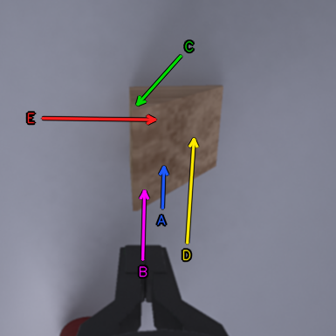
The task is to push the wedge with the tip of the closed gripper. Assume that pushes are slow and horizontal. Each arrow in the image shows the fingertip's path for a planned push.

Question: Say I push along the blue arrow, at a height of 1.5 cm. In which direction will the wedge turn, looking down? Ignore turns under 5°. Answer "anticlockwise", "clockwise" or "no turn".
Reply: no turn
